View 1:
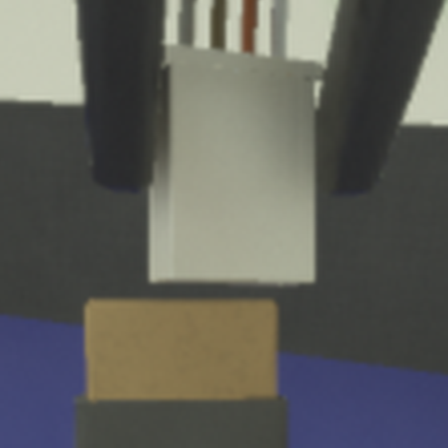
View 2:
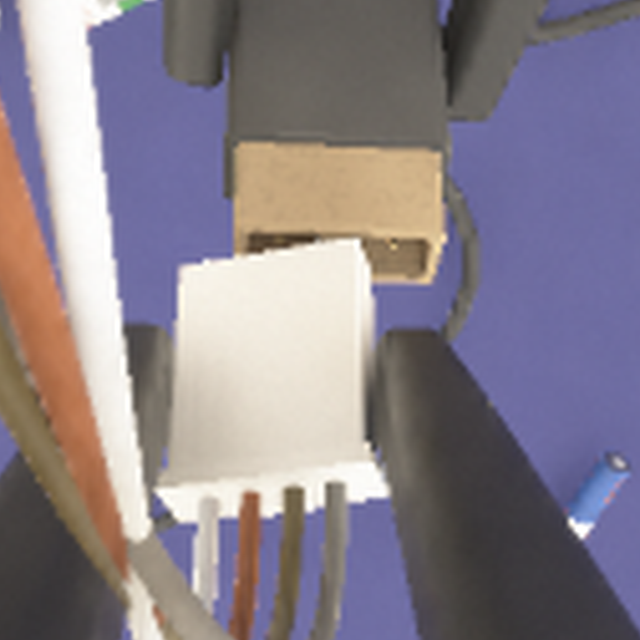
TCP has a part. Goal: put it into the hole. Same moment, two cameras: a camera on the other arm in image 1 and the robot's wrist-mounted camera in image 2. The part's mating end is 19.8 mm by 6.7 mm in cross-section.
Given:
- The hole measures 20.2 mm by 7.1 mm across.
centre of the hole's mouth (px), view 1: [178, 301]
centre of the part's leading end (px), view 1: [232, 282]
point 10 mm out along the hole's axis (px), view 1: [178, 218]
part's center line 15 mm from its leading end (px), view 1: [232, 158]
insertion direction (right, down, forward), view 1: [0.00, 1.00, 0.10]
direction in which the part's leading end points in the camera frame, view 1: [0.00, 1.00, 0.10]
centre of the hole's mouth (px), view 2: [336, 255]
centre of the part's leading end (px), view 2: [275, 268]
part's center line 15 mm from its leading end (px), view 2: [273, 388]
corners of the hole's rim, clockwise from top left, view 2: [246, 231], [433, 240], [423, 278], [243, 270]
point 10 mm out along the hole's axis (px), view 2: [338, 332]
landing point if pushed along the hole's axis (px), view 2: [275, 251]
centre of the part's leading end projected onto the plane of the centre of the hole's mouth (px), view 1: [232, 301]
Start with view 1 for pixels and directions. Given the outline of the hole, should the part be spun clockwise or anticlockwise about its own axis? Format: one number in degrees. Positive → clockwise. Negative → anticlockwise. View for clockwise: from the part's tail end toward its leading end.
20
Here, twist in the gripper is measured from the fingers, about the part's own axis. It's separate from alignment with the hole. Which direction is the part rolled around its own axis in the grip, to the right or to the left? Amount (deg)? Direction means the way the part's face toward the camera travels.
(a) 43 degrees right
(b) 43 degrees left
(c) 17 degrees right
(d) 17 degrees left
c
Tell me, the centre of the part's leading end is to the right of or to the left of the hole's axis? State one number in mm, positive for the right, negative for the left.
6.7
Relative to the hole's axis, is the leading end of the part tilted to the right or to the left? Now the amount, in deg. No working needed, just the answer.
0 degrees
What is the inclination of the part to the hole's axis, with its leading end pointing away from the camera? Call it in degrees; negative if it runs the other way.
0
